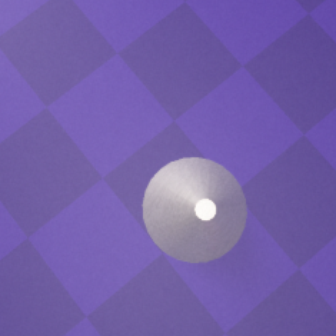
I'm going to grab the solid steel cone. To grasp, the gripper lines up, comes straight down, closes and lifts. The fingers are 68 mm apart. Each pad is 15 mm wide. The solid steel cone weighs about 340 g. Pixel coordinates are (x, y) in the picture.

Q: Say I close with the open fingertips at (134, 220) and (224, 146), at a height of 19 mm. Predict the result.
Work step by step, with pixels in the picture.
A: Way in: clear.
The fingers overlap it by 8 mm from their tips.
They meet a corner or a slope.
That's too steep for friction to hold.
Answer: It slips out as the fingers close.
